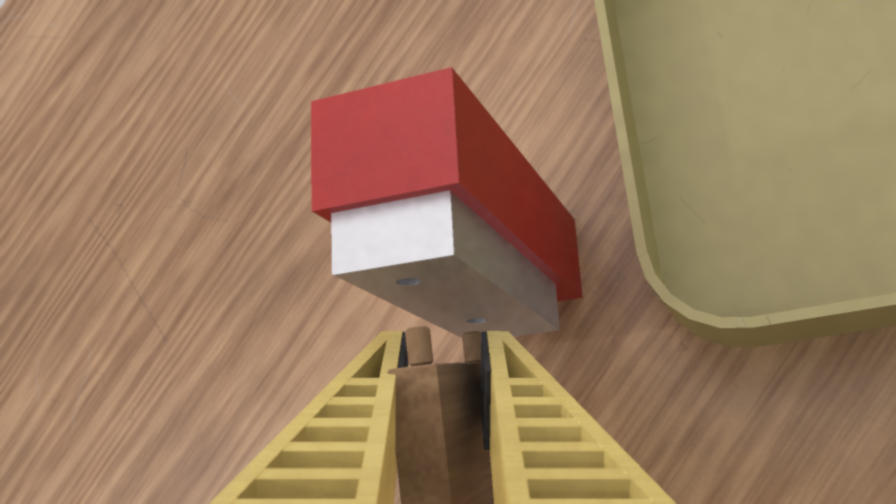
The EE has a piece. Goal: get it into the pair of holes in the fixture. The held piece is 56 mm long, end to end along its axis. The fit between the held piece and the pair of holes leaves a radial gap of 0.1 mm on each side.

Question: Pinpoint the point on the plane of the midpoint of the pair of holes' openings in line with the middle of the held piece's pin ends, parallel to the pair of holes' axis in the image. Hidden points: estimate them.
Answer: (445, 303)
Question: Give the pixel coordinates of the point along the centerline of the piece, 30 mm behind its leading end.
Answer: (463, 471)
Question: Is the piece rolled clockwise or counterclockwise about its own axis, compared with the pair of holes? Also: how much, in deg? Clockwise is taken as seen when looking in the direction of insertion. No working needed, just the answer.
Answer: Clockwise, 4 deg
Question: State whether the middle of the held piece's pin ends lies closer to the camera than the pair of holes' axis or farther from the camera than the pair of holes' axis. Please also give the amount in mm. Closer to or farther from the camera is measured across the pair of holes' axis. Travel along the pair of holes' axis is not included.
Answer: 0.0 mm
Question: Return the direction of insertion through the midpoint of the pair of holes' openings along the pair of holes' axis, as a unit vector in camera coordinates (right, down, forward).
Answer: [-0.05, -0.95, 0.30]
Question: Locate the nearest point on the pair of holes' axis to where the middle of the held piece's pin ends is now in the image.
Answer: (447, 329)
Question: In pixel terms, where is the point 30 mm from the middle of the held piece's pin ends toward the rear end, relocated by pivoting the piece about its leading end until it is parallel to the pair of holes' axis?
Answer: (454, 472)
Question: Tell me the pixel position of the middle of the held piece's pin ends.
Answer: (447, 329)
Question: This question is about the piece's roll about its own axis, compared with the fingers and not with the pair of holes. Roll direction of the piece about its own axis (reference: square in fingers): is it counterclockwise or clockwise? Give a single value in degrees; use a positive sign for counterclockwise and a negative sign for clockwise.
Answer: +17
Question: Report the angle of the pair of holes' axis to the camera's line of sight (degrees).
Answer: 76 deg
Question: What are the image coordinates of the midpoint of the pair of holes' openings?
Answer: (446, 303)
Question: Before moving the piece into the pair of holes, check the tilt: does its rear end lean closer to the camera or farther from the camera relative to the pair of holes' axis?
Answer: Farther
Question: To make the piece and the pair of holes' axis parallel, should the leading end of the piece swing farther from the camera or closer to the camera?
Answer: Farther
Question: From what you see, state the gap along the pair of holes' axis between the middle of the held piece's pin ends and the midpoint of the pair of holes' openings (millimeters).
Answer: 6.0 mm
